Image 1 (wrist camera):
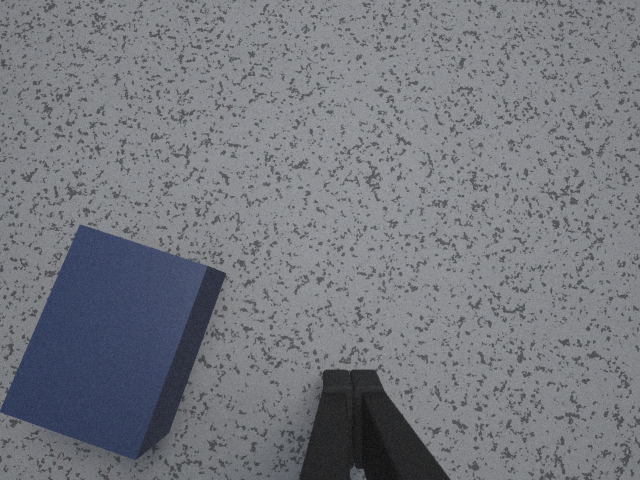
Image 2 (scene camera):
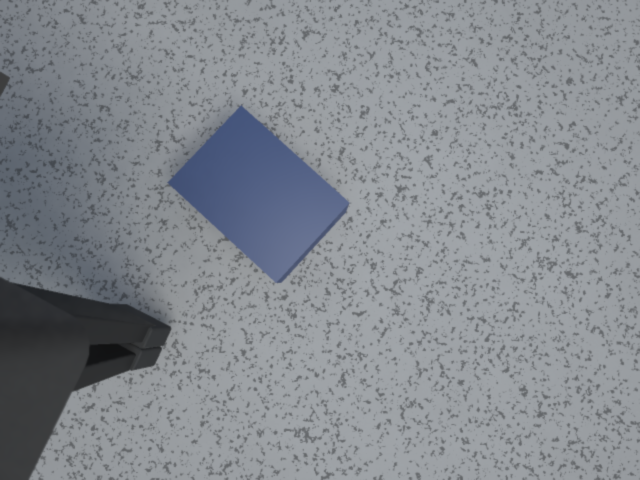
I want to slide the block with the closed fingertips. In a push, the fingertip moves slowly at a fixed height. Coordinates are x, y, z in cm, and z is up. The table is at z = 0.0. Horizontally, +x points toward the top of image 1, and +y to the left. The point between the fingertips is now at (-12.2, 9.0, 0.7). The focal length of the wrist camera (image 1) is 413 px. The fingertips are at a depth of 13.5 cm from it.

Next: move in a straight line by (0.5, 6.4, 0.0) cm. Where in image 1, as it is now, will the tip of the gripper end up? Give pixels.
(154, 390)

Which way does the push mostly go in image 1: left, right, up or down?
left

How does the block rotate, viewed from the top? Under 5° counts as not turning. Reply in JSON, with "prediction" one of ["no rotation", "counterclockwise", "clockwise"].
{"prediction": "clockwise"}
